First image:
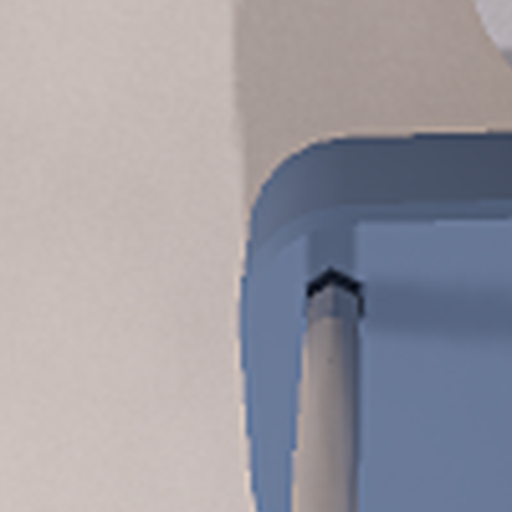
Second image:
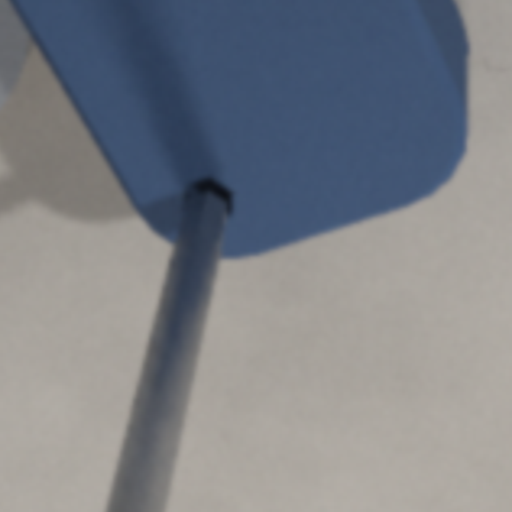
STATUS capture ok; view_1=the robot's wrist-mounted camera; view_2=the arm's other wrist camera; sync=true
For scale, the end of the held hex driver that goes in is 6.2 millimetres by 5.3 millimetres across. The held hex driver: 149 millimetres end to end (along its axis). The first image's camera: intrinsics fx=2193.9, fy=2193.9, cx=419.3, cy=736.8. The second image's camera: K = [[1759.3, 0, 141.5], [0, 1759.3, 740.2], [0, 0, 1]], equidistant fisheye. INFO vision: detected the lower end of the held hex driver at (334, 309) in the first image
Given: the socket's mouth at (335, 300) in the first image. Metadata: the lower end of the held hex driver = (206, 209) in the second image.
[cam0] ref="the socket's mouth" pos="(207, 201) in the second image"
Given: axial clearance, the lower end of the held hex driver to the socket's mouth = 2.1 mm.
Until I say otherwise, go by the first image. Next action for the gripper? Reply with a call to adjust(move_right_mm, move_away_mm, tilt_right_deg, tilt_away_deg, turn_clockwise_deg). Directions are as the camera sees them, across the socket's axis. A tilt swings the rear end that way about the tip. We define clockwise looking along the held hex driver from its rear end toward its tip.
adjust(0.1, -0.2, 0, 0, 0)
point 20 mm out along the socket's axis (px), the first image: (332, 372)
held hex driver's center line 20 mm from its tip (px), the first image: (330, 382)
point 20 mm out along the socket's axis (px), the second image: (186, 285)
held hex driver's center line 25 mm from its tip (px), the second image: (180, 318)
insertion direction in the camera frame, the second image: [0.15, -0.75, 0.65]
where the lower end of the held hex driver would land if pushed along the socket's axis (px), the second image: (208, 201)
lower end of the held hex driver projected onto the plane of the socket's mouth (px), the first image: (334, 302)
